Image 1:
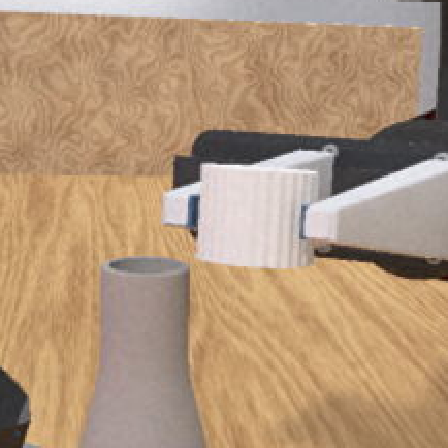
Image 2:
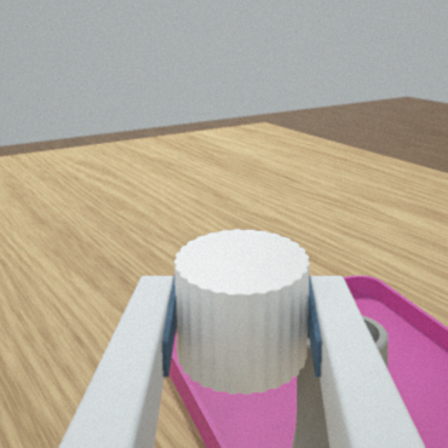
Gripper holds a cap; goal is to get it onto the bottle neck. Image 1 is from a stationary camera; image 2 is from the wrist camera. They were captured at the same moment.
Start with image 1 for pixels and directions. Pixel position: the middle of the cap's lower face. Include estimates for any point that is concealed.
[255, 260]
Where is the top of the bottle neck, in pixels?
[145, 265]
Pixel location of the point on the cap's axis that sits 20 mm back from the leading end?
[260, 171]
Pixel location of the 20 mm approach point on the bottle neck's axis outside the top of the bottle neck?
[146, 175]
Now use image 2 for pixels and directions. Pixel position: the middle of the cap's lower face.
[242, 351]
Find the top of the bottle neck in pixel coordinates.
[342, 331]
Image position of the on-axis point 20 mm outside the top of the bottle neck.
[342, 243]
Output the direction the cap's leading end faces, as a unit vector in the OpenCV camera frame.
[0.00, 0.97, 0.26]
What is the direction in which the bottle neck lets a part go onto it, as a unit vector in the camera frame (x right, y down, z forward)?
[0.01, 0.99, 0.15]
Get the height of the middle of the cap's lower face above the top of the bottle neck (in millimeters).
2 mm
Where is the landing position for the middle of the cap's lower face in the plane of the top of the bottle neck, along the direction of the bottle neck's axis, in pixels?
[242, 358]
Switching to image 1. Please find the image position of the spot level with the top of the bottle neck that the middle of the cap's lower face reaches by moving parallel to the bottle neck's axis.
[254, 267]
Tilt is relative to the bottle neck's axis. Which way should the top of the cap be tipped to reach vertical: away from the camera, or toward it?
toward
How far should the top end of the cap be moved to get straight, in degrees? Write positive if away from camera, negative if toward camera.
-6°
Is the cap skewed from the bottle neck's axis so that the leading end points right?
No
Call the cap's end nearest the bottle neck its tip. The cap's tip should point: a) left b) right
b
